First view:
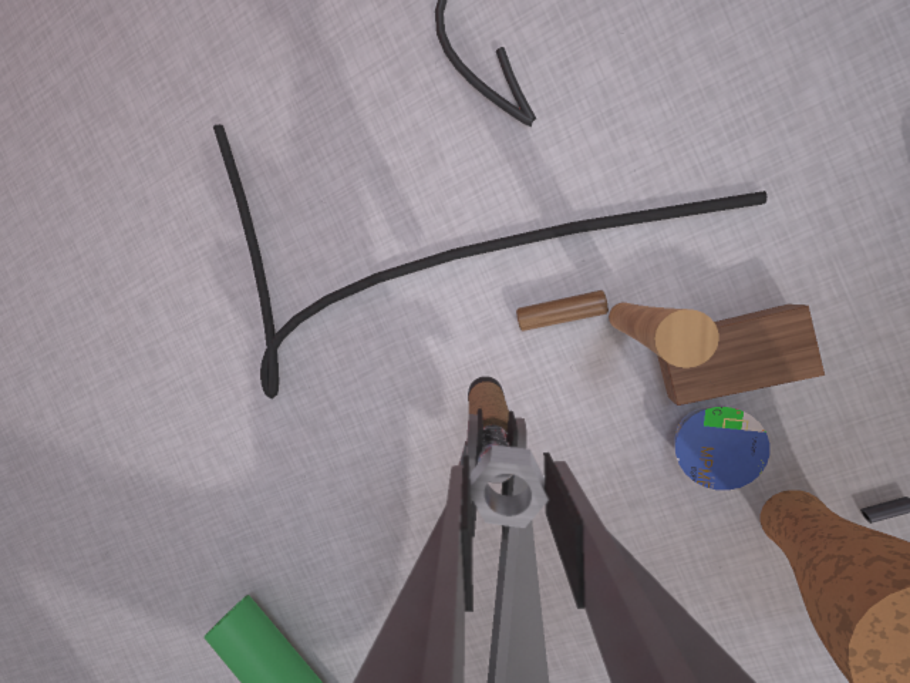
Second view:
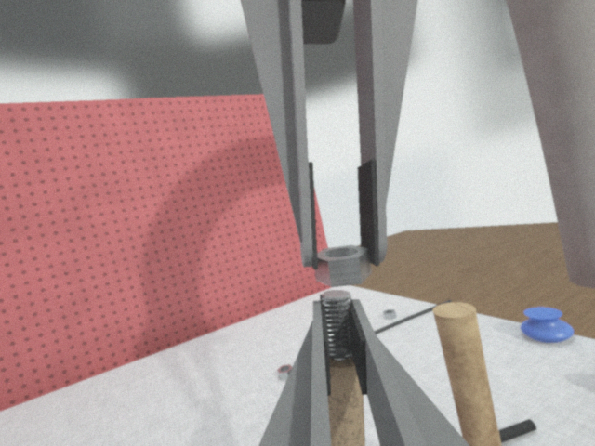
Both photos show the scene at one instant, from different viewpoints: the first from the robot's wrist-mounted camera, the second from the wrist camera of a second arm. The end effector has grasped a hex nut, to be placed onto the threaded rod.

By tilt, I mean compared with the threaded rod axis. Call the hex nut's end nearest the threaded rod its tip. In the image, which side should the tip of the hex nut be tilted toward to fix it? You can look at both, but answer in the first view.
Left

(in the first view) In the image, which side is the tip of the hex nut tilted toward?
Right

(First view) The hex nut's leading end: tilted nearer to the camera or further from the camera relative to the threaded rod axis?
Nearer

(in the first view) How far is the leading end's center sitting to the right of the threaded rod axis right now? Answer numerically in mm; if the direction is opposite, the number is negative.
3

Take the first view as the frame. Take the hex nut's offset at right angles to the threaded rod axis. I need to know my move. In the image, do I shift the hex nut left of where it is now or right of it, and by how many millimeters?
Left of it, 3 mm

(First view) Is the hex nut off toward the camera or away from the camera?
away from the camera
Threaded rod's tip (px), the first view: [496, 466]
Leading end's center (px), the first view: [508, 476]
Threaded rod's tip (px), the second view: [336, 293]
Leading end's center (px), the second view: [343, 277]
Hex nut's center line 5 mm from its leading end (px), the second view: [341, 262]
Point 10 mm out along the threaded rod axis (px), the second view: [334, 263]
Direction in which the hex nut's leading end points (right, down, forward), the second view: [0.14, 0.98, 0.15]
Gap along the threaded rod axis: 5 mm
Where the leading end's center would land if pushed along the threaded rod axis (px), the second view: [344, 293]
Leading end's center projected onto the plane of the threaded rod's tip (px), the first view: [506, 467]
